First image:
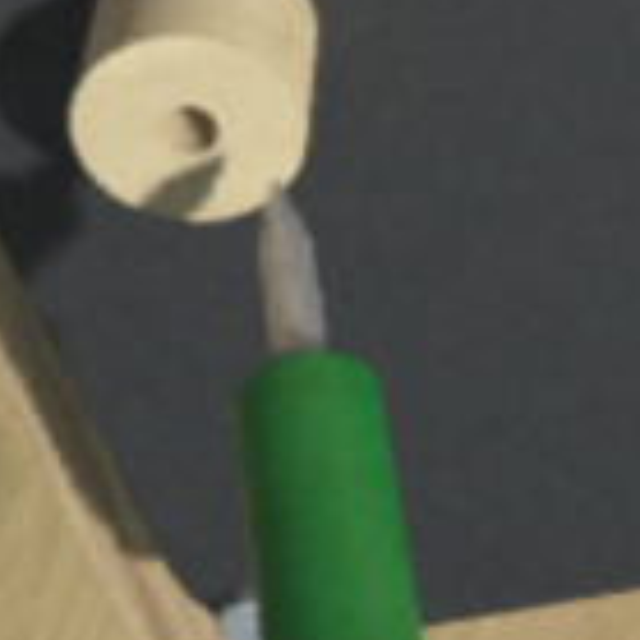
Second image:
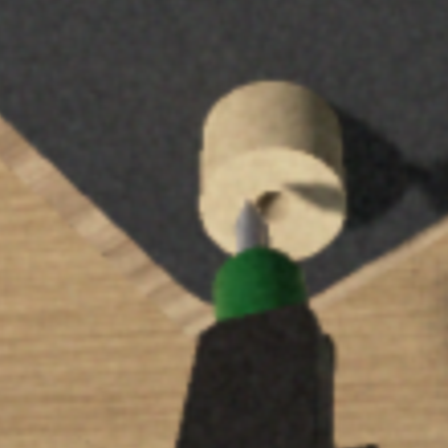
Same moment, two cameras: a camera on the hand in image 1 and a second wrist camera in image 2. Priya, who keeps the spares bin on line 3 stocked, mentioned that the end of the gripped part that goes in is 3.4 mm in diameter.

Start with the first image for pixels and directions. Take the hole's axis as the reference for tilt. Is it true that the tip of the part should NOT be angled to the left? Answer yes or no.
yes
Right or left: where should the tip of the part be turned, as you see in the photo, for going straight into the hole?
right
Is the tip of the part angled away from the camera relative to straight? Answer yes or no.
no
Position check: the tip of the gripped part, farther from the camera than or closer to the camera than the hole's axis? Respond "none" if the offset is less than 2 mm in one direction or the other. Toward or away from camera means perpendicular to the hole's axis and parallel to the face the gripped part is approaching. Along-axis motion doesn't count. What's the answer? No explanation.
none
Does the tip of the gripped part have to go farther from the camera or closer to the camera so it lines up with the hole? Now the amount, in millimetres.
Farther, 1.4 mm
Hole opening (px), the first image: (188, 130)
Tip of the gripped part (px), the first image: (274, 181)
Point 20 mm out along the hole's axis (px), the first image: (147, 371)
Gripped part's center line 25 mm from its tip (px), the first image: (328, 557)
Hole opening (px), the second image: (273, 206)
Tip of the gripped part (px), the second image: (247, 200)
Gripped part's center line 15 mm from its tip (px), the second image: (259, 287)
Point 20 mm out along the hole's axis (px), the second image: (275, 367)
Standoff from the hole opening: 5.0 mm
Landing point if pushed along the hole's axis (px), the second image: (247, 164)
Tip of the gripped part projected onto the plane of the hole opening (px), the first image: (281, 126)
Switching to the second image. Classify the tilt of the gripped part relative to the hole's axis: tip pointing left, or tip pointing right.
Left
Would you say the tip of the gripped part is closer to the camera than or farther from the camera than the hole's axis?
Closer
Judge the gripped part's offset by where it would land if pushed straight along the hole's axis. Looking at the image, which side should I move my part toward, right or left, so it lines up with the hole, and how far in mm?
Right, 2.7 mm
